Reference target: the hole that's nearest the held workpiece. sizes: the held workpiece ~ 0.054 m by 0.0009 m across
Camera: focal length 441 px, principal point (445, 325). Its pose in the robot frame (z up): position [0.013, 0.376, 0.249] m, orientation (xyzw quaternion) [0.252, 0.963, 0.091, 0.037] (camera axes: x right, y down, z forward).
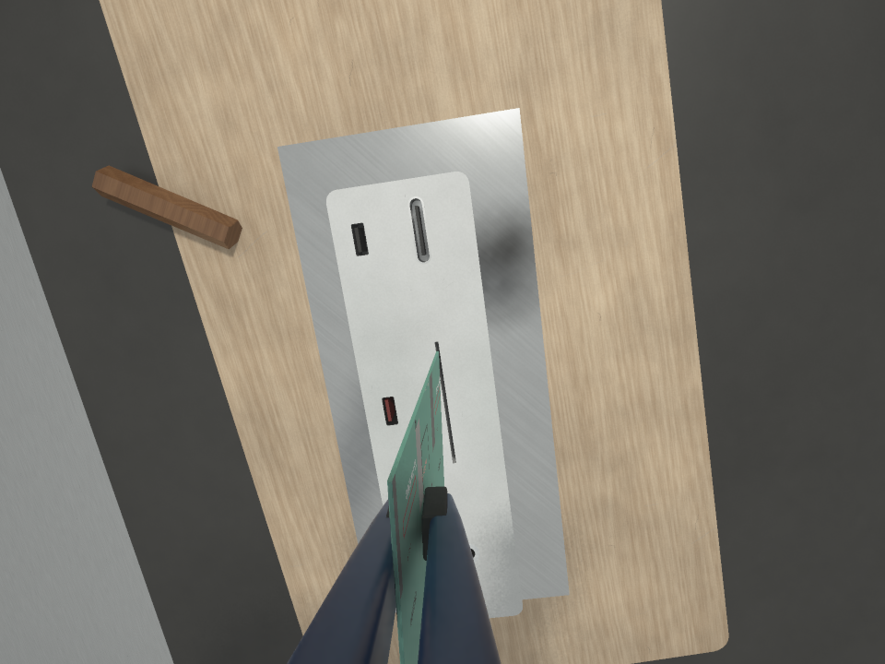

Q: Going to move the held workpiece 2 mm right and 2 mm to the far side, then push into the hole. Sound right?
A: Not yet. Swing the held workpiece's tail end 3 deg right, pivoting on its tip. Roll it 6 deg counterclockwise, as seen from its tail end. Then make that move, and guide it straight in.
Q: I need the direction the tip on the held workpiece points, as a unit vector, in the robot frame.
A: [-0.05, 0.02, -1.00]
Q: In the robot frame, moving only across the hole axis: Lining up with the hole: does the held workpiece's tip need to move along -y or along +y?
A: +y
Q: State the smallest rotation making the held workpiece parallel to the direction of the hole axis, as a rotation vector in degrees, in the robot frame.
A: [-1, -3, 0]
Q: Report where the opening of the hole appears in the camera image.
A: (445, 404)
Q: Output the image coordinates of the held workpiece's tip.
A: (440, 420)
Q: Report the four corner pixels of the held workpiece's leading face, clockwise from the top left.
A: (436, 355), (438, 354), (444, 482), (442, 482)
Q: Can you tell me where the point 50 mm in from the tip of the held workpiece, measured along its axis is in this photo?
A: (423, 499)
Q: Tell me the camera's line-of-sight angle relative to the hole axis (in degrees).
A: 21 deg
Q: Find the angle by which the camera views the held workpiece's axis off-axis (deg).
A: 25 deg
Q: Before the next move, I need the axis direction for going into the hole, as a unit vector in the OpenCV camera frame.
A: [0.03, -0.19, 0.98]
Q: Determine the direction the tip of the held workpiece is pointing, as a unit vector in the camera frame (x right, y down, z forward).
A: [0.08, -0.20, 0.98]
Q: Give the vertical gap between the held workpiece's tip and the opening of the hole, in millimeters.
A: 21 mm
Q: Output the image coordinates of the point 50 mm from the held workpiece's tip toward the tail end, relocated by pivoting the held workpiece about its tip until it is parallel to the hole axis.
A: (433, 497)
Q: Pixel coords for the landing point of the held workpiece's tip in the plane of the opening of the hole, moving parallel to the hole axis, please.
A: (442, 400)
